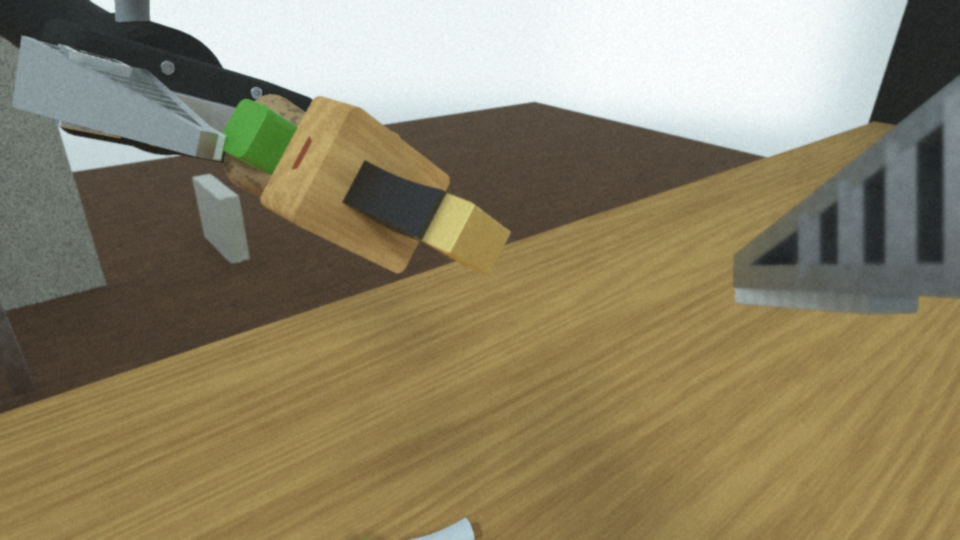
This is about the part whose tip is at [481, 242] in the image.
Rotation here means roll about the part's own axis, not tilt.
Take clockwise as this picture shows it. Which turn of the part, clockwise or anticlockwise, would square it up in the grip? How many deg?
anticlockwise, 17°
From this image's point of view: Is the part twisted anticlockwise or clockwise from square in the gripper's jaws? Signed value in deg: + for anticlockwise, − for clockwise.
-17
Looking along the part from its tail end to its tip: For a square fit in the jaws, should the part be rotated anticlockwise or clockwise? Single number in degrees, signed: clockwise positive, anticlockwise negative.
17
